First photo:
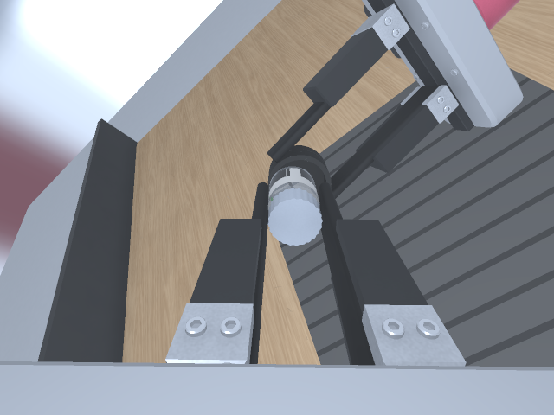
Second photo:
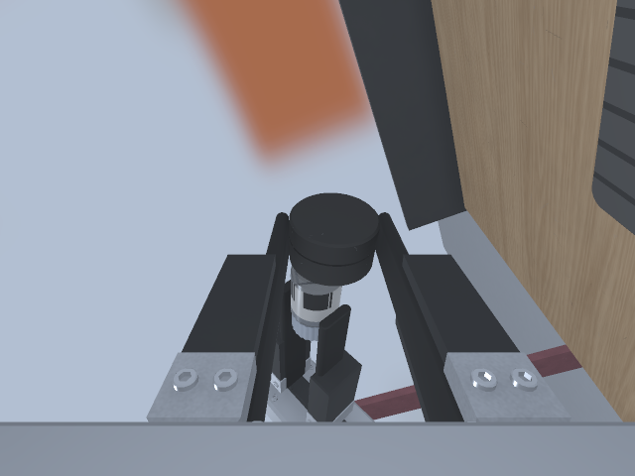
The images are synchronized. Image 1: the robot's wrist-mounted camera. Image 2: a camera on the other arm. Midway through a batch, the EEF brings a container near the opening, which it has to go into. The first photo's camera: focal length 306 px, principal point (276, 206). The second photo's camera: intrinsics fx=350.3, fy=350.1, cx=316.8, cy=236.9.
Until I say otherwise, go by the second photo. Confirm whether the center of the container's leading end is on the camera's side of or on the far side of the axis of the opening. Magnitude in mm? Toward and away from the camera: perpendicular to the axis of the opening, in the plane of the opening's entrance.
1 mm to the far side

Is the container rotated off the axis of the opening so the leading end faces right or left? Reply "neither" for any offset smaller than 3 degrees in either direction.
neither

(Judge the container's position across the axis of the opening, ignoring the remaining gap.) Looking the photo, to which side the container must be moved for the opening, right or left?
Right

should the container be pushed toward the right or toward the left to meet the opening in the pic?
toward the right
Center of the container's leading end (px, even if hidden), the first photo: (292, 186)
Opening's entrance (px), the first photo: (299, 185)
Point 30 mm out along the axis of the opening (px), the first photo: (302, 206)
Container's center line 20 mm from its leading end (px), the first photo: (293, 200)
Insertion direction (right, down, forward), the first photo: [0.01, -0.45, 0.89]
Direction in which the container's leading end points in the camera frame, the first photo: [0.01, -0.45, 0.89]
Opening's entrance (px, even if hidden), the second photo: (331, 255)
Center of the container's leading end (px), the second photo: (317, 268)
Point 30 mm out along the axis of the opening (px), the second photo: (327, 295)
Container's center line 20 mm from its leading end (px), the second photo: (315, 294)
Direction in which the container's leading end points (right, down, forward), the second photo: [0.05, -0.77, -0.64]
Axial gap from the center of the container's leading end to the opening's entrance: 10 mm
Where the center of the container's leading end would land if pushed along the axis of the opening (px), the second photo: (318, 253)
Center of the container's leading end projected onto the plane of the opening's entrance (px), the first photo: (291, 180)

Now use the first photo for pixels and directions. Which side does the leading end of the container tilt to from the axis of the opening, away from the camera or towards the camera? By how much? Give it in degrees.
0.0 degrees
